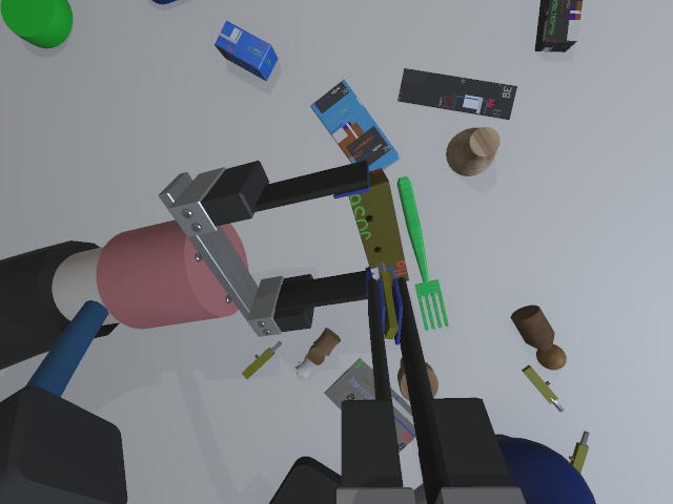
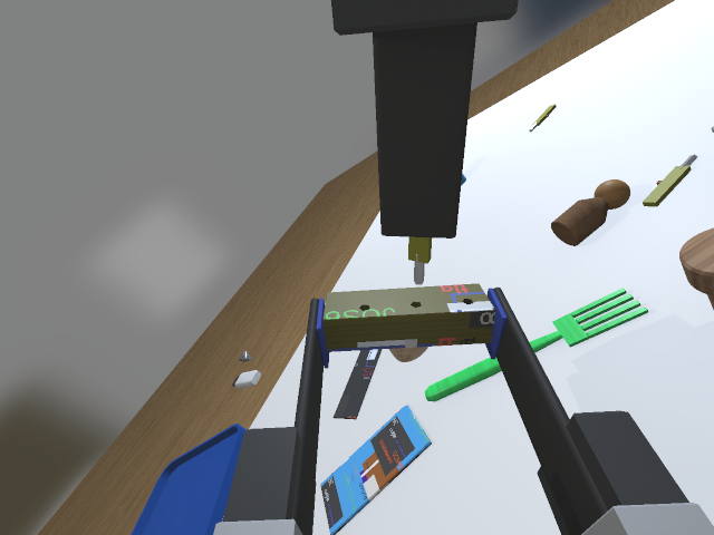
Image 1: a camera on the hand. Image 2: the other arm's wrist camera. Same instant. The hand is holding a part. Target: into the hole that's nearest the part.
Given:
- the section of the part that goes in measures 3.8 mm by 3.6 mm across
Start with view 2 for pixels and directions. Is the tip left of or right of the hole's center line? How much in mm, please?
right, 0.9 mm

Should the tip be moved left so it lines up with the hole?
yes

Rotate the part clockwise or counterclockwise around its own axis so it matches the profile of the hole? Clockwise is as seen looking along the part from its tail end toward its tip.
counterclockwise

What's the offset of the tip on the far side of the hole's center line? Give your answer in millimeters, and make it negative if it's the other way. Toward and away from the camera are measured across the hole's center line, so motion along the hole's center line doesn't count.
-0.6

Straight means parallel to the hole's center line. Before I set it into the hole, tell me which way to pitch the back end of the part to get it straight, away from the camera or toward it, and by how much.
Away from the camera by 7°

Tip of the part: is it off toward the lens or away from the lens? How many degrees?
Away from the lens, 7°
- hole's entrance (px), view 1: [377, 249]
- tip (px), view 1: [380, 263]
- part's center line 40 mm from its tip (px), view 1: [390, 327]
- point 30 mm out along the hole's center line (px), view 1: [391, 288]
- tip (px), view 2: [418, 282]
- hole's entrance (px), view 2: [416, 304]
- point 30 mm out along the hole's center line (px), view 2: [417, 233]
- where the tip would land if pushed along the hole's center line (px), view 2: [418, 305]
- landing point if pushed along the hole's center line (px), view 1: [376, 251]

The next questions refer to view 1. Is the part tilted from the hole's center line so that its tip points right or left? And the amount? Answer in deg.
right, 7°

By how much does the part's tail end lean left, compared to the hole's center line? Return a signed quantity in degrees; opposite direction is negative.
7
